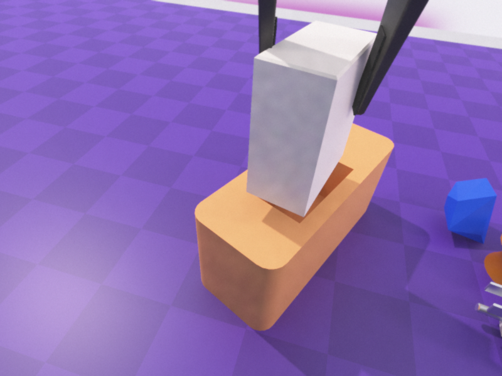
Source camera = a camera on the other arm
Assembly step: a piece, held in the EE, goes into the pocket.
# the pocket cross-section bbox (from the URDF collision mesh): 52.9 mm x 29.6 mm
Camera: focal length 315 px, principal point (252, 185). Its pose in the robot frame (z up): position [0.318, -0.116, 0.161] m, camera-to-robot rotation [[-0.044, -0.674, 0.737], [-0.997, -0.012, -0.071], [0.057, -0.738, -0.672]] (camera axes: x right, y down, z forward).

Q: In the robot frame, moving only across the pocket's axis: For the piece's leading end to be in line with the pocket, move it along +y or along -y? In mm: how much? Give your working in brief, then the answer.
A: Move right ≈ 3.7 mm, along [-0.29, -0.96, 0.00]
Move to the far side ≈ 9.6 mm, along [0.96, -0.29, 0.00]
y: 3.7 × -0.96 + 9.6 × -0.29 = -6.3 mm
Answer: -y, 6.3 mm
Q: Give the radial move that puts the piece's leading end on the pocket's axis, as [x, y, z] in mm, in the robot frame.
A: [8.1, -6.3, 0.0]
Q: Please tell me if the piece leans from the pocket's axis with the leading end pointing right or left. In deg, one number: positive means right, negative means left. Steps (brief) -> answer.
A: Leading end at (298, 173)
50 mm back along its center line: (319, 68)
If it were straight, that would be at (319, 68)
The difference has a component of 0.0 px right
At about 2.77 px/mm, that's 0.0 / 2.77 = 0.0 mm
Its upper end leans asin(0.0 / 50) = 0° that way
Answer: 0
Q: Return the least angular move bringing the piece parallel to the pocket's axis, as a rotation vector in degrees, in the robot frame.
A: [0, 0, 0]
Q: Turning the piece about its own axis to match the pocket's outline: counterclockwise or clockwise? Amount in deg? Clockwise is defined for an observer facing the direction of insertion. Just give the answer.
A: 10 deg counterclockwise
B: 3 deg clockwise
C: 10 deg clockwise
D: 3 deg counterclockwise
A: C
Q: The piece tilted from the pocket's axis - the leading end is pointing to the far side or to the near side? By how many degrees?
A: 0 deg
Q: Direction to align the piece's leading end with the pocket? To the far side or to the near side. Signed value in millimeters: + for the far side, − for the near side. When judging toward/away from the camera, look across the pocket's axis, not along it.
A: 9.6
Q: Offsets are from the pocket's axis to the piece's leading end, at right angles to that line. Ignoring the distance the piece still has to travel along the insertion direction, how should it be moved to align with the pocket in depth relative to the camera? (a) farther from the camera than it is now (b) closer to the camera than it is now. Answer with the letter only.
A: a
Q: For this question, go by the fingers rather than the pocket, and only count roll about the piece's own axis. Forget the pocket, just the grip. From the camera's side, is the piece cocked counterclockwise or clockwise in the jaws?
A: clockwise
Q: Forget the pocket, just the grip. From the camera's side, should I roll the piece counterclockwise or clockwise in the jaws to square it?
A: counterclockwise
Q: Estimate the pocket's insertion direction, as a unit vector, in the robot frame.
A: [0.00, 0.00, -1.00]
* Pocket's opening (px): (304, 180)
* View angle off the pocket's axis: 50 deg
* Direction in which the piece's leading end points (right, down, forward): [-0.06, 0.74, 0.67]
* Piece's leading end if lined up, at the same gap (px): (308, 162)
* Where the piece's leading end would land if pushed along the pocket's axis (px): (294, 190)
